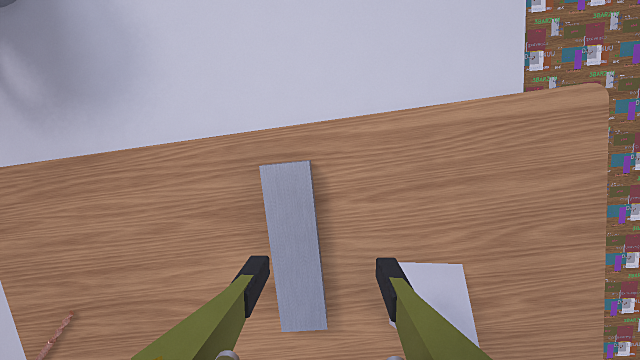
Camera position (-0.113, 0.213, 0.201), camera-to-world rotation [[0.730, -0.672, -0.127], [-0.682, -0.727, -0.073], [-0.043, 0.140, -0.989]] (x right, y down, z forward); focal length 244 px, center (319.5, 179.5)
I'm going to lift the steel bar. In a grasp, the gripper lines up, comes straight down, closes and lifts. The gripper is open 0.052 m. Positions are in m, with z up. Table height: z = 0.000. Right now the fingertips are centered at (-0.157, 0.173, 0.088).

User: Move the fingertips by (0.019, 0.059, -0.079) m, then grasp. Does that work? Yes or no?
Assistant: No
